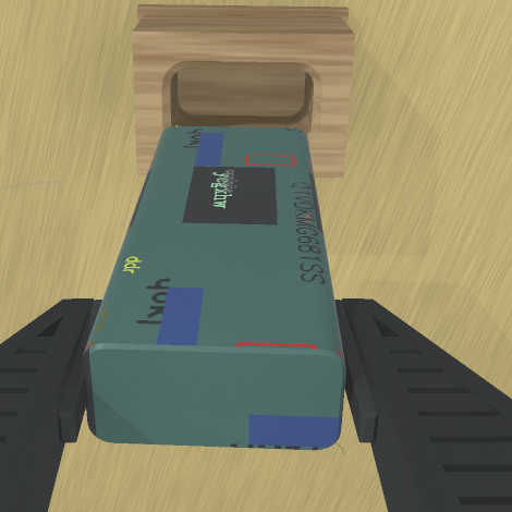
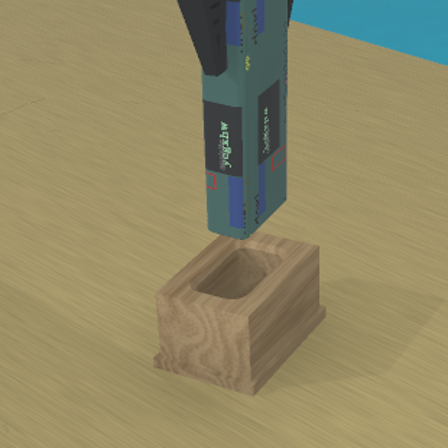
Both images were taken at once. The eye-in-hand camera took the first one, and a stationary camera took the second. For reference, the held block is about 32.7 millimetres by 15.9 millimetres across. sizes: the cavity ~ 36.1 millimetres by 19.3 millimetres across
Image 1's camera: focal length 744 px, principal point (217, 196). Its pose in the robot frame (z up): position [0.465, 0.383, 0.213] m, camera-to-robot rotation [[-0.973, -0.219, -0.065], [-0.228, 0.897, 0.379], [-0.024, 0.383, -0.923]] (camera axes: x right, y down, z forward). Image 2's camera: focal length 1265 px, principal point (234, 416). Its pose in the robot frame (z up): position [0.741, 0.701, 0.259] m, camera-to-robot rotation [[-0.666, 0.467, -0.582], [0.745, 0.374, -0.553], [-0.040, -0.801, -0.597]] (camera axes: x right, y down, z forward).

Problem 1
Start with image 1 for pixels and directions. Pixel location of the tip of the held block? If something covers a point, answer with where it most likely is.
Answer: (233, 159)
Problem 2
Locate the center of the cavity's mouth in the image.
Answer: (241, 107)
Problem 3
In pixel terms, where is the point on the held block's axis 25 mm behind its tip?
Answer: (229, 207)
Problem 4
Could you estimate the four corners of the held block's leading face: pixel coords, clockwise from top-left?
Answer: (162, 127), (306, 129), (303, 191), (164, 188)
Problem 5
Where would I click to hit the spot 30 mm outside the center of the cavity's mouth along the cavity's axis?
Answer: (242, 145)
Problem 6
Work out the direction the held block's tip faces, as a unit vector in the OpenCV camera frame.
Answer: [0.05, -0.42, 0.91]
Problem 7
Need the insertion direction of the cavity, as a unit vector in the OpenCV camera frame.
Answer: [0.02, -0.38, 0.92]
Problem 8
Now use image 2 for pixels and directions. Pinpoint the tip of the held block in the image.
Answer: (247, 214)
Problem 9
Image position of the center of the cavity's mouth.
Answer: (239, 268)
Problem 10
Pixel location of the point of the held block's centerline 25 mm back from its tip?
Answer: (246, 148)
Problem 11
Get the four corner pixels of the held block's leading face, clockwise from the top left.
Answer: (206, 230), (250, 189), (287, 198), (245, 241)
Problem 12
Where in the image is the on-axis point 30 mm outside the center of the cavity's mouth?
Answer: (235, 192)
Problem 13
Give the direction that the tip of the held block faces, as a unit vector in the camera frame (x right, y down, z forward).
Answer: [0.02, 0.78, 0.63]
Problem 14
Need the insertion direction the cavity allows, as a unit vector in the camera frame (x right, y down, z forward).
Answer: [0.04, 0.80, 0.60]
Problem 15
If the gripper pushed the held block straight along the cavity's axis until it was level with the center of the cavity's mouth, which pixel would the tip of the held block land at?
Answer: (250, 274)
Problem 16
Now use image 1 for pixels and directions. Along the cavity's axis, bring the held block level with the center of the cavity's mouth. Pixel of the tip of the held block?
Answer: (234, 128)
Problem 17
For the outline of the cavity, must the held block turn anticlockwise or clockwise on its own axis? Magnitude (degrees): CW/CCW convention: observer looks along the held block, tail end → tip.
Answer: Clockwise, 1°
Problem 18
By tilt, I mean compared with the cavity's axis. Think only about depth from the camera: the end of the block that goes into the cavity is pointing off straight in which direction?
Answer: Toward the camera
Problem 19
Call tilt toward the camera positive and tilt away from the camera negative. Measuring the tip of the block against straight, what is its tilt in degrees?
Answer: +2°
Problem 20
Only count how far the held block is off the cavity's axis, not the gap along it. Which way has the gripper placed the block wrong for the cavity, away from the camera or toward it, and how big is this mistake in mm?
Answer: Away from the camera, 5.4 mm.
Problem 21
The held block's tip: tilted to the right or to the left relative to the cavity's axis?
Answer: Right
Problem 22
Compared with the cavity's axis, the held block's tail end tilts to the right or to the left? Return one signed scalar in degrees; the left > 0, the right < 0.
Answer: 2
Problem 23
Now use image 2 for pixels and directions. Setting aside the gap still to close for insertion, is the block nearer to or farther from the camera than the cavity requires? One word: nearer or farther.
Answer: nearer
